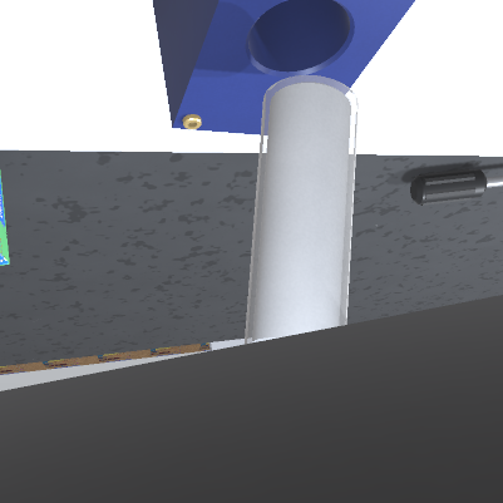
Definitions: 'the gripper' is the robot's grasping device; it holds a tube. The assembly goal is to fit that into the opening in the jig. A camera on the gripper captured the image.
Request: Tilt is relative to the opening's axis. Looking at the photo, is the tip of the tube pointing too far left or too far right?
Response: It's pointing too far right.
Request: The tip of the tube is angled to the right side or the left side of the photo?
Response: It is angled to the right side.
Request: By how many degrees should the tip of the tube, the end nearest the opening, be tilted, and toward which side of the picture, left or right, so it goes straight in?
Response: 13.9° to the left
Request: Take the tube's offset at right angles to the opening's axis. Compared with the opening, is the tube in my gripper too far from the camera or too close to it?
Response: It's too far from the camera.
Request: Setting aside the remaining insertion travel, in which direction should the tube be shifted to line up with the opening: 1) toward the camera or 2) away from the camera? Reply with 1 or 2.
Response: 1
